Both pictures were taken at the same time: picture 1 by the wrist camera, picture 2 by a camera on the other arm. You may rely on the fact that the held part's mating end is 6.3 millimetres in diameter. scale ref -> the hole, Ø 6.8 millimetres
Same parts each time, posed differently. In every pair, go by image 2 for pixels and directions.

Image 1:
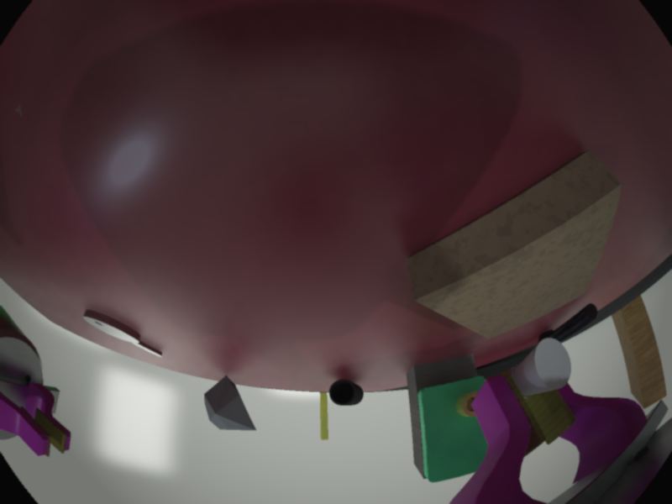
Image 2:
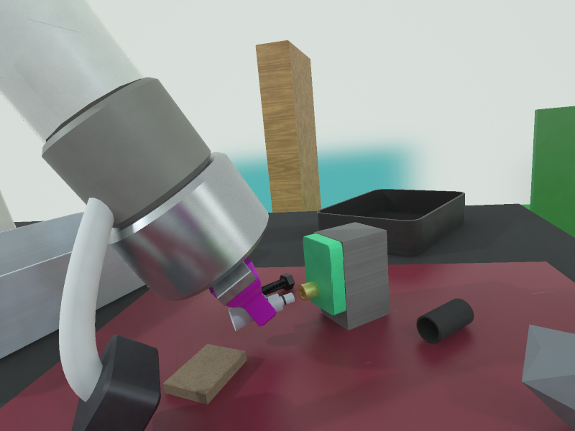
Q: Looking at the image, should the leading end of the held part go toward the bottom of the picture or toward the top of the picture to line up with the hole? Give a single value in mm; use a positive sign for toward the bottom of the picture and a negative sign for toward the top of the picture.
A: -0.5
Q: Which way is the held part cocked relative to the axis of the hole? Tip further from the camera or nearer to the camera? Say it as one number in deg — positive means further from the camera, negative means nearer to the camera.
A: -11.6
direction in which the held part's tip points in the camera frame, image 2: [0.92, -0.28, 0.28]
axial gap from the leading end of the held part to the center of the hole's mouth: 6.6 mm

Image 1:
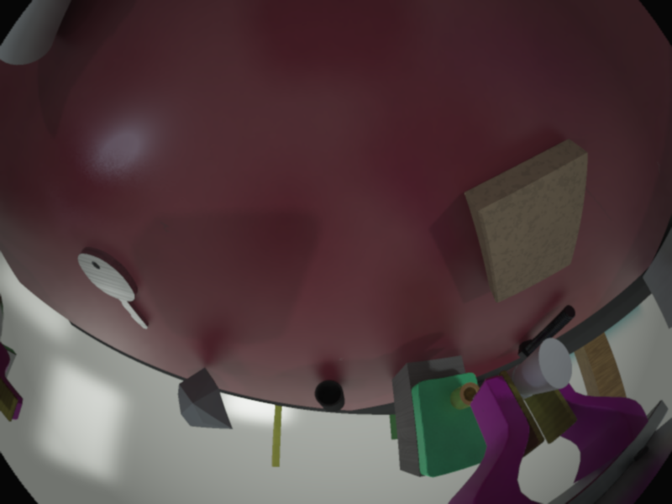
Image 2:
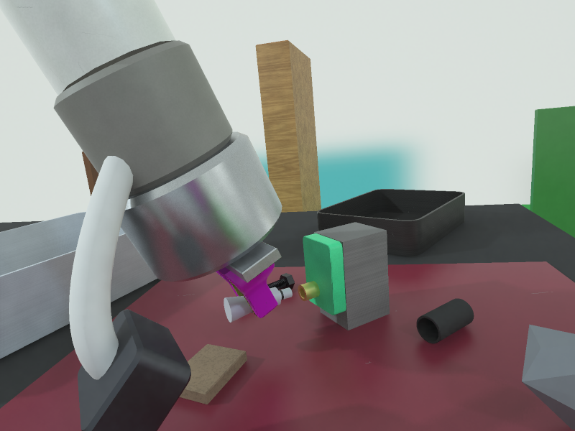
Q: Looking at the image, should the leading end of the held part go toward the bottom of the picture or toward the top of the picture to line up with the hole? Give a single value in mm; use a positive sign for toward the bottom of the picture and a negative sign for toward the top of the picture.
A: 2.9
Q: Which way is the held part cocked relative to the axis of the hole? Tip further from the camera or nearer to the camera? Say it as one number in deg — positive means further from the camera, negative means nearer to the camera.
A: -2.2
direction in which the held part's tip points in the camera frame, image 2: [0.89, -0.17, 0.42]
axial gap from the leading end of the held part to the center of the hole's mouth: 10.6 mm
